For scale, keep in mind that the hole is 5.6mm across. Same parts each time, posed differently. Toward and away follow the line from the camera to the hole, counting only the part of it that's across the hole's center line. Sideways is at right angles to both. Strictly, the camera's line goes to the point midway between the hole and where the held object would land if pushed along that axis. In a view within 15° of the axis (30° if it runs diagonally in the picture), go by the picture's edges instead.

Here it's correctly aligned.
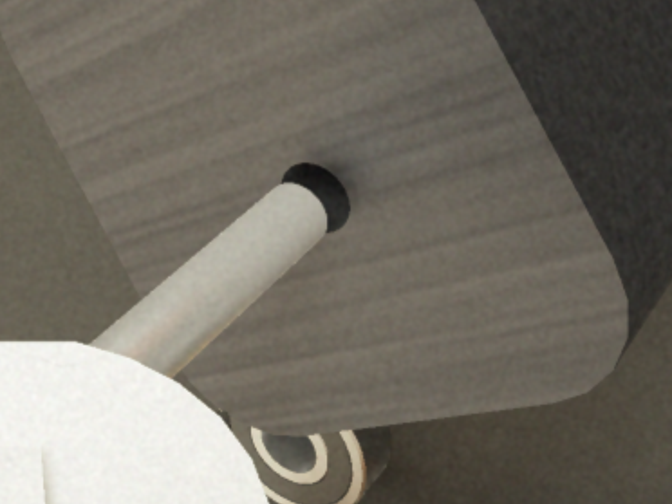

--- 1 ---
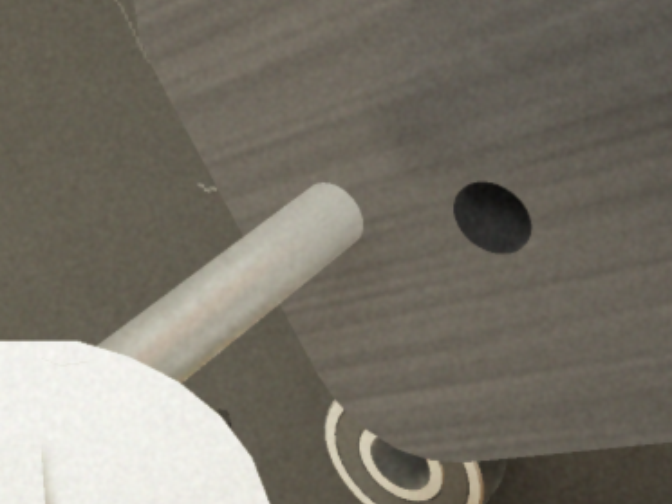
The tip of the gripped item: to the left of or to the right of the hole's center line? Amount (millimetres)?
7.6 mm left

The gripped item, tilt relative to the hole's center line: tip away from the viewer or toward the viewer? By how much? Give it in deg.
4° toward
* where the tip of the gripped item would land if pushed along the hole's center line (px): (381, 170)

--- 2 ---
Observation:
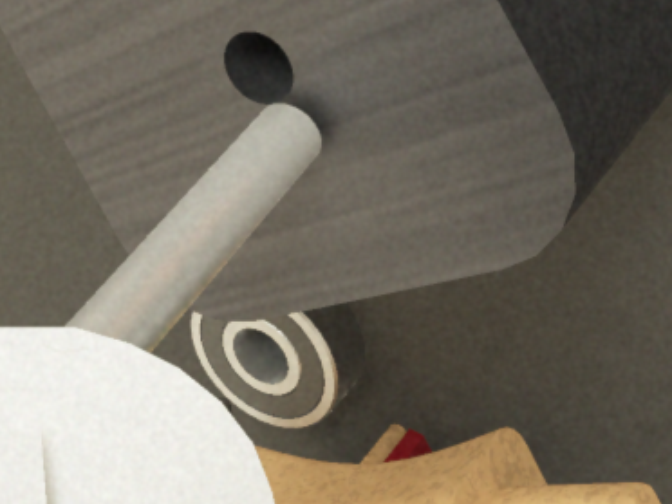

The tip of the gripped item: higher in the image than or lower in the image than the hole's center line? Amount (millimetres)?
4.8 mm lower

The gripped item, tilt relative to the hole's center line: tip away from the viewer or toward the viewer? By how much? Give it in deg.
5° toward
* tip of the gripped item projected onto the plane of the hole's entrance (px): (297, 125)

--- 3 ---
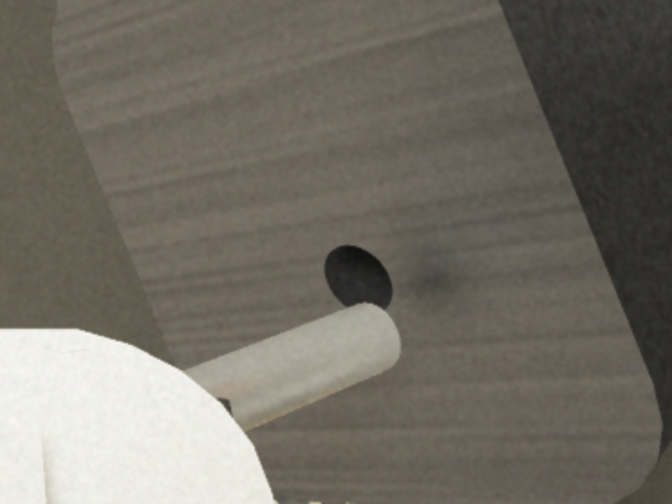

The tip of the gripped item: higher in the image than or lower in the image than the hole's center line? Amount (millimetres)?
3.6 mm lower
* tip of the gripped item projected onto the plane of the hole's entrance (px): (405, 309)

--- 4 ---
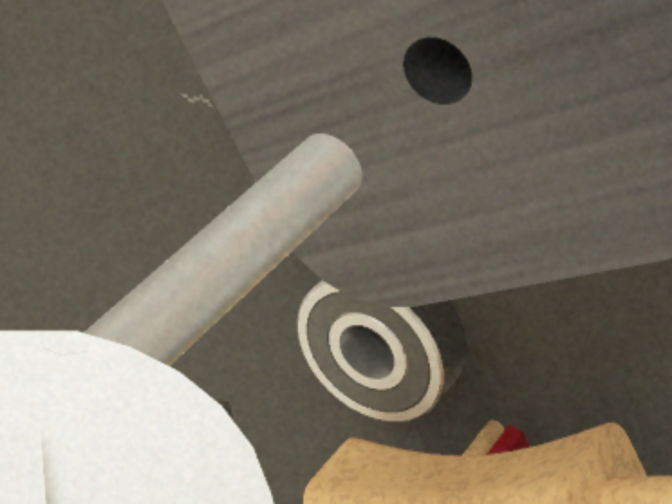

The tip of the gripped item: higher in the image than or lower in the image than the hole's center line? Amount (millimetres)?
0.3 mm lower

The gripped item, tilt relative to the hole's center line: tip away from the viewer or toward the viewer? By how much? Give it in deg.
8° toward
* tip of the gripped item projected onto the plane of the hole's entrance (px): (440, 73)

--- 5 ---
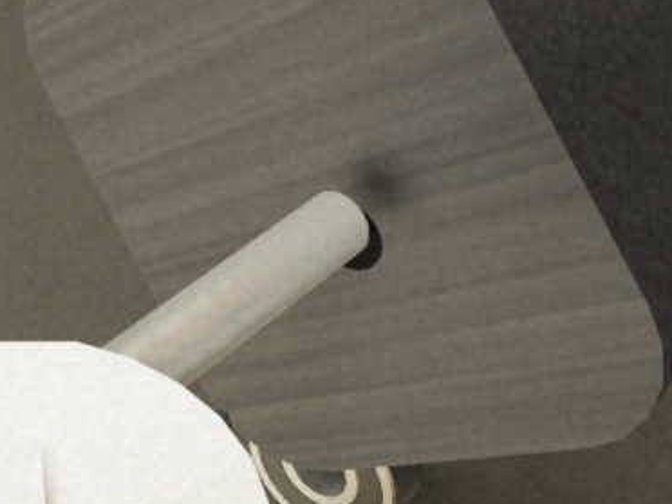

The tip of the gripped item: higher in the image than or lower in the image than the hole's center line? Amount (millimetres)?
1.0 mm higher

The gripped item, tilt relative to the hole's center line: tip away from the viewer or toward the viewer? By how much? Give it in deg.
3° toward
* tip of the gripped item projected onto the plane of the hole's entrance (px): (360, 204)

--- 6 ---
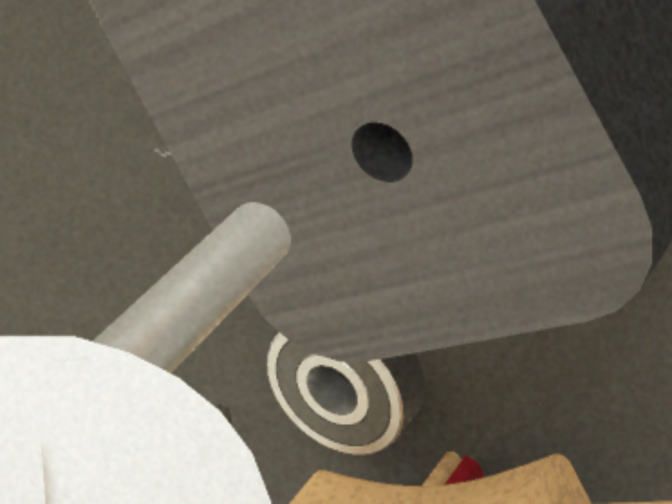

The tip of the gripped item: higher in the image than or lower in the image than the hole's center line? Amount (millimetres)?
1.8 mm higher

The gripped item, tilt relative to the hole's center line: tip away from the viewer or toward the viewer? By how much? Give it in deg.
5° away
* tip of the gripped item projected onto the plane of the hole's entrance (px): (388, 117)

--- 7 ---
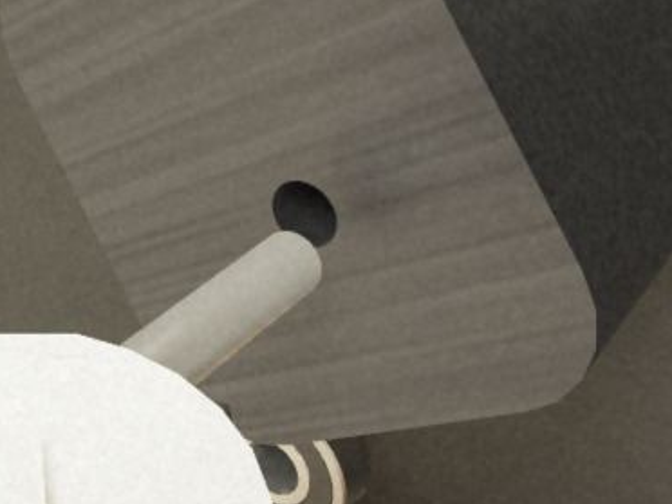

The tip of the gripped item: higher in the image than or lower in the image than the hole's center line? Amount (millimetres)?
2.1 mm lower

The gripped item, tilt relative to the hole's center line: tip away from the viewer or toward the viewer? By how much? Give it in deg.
3° away
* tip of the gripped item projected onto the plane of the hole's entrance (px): (332, 226)
